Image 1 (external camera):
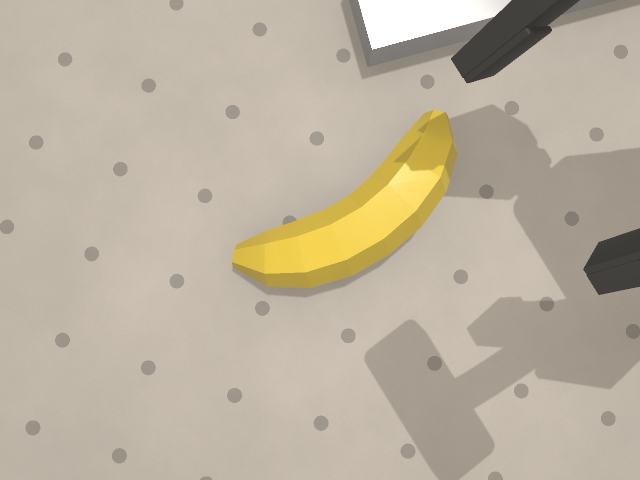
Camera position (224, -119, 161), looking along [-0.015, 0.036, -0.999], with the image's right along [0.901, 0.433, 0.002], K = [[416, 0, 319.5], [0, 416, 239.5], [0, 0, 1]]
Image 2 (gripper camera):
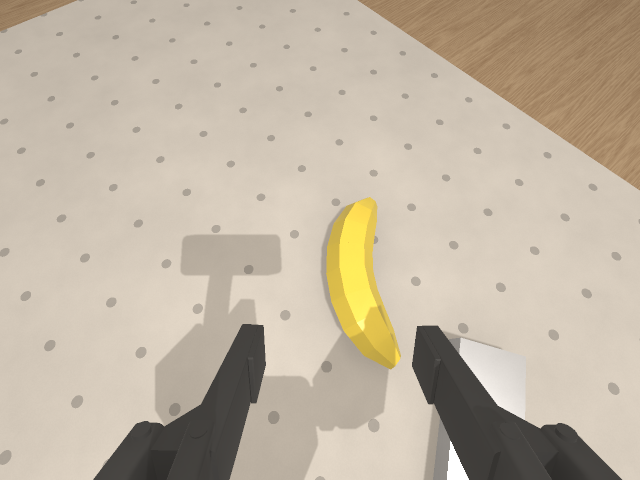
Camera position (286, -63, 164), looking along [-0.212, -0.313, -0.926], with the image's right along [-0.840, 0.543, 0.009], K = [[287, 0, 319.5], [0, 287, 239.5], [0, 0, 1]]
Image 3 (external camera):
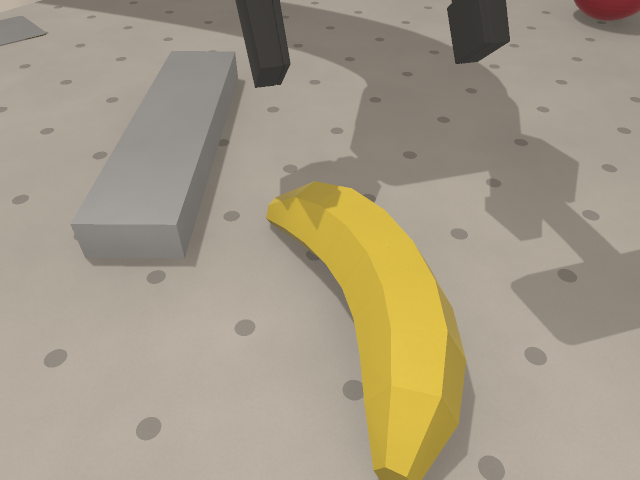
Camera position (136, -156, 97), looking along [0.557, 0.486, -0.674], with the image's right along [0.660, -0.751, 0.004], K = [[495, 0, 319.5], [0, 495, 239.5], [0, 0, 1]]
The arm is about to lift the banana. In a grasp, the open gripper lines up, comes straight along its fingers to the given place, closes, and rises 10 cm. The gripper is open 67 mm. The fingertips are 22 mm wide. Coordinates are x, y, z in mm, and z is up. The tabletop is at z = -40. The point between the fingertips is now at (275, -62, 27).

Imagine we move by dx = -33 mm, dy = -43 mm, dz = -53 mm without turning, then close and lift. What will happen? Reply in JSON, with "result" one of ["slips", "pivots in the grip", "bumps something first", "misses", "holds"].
{"result": "holds"}

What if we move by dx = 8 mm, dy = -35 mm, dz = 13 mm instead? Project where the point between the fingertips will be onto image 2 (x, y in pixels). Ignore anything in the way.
(282, 282)
